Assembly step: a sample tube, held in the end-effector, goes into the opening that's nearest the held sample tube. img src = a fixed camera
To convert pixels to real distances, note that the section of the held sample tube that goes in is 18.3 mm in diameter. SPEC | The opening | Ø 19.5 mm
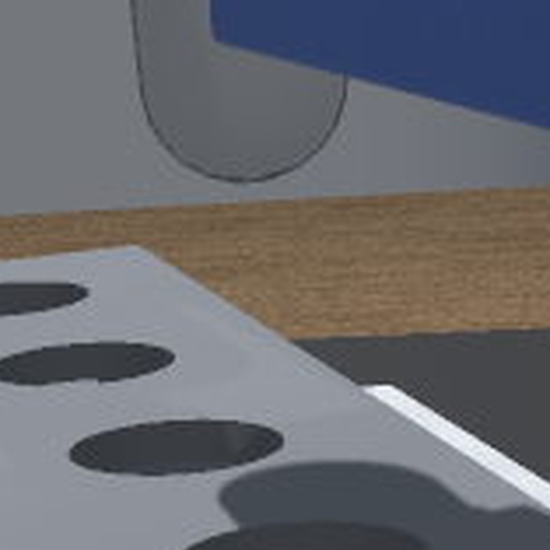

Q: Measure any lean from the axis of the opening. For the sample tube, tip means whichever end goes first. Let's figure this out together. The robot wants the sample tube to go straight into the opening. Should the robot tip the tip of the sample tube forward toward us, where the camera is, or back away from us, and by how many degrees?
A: Back away from us, 5 degrees.
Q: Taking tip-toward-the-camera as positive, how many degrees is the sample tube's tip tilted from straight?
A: 5 degrees
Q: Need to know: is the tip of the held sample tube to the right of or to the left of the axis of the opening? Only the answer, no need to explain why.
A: Right
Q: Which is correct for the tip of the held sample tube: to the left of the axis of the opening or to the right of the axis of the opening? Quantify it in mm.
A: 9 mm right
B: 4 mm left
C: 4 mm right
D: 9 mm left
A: A
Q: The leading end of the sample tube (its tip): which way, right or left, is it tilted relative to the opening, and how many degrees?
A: Right, 2°
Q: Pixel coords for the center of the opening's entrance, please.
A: [175, 446]
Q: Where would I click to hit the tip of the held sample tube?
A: [253, 180]
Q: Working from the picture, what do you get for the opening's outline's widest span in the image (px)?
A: 216
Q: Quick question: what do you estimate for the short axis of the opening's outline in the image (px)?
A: 54
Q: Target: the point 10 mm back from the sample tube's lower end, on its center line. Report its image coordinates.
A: [241, 68]
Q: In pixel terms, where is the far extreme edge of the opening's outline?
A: [175, 420]
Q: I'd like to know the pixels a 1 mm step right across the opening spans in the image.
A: 11.2
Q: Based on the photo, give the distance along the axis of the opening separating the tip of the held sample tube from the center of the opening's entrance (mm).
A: 24
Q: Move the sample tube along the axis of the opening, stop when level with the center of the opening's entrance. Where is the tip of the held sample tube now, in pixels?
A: [272, 443]
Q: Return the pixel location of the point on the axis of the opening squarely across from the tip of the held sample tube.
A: [155, 186]
